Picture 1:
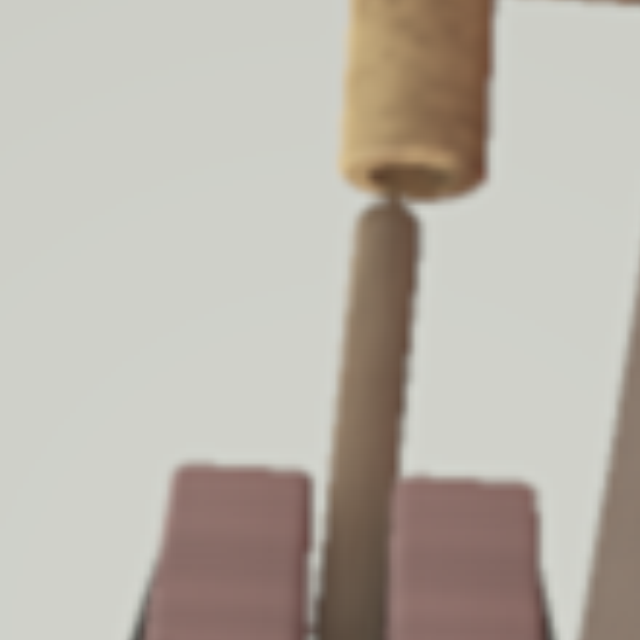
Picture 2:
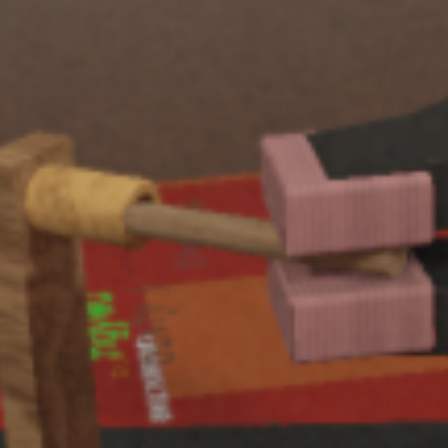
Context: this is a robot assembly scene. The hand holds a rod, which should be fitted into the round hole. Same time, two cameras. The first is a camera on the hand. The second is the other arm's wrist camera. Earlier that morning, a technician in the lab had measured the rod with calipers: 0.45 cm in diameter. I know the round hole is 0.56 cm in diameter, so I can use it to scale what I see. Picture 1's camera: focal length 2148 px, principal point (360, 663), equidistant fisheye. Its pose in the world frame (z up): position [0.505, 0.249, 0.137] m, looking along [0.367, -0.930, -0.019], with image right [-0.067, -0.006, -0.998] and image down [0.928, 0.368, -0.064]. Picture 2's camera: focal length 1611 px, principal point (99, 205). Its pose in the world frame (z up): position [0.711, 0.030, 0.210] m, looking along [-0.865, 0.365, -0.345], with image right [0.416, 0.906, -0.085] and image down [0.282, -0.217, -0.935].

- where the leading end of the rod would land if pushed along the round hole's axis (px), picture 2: (125, 216)
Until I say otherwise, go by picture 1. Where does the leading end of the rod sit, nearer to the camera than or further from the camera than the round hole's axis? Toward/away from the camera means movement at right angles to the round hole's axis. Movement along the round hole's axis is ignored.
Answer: further
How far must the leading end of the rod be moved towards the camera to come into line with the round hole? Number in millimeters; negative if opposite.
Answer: +4
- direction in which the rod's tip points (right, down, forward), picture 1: [0.10, -0.99, 0.11]
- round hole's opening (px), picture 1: (412, 179)
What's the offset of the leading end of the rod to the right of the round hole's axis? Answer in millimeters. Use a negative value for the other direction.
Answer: -1
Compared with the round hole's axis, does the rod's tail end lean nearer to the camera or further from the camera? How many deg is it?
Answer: further, 1°
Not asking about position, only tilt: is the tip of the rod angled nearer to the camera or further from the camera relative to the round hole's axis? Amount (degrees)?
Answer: nearer, 1°
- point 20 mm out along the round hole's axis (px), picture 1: (394, 487)
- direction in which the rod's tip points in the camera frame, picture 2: [-0.79, -0.12, 0.61]
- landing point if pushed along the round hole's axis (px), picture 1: (391, 199)
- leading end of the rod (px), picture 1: (391, 201)
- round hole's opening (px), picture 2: (143, 215)
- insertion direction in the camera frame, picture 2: [-0.80, -0.14, 0.58]
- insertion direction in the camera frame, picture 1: [0.06, -0.99, 0.13]
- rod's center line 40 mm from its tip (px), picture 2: (396, 258)
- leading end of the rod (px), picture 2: (126, 217)
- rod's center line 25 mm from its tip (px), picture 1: (353, 581)
